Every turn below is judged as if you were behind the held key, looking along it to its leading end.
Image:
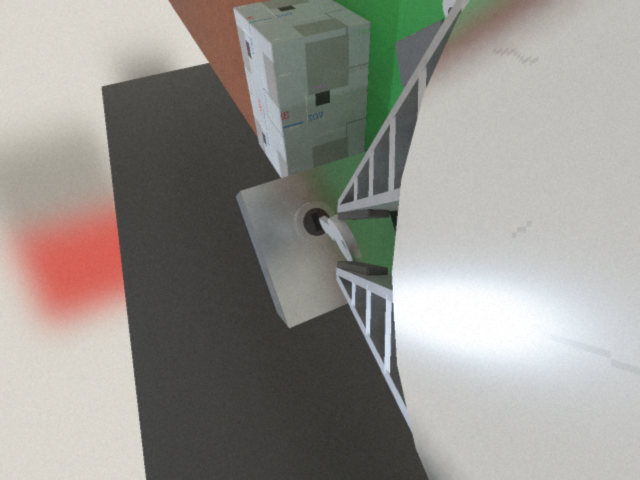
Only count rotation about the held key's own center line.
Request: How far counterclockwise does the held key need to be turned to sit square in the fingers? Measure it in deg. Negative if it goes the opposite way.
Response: -29
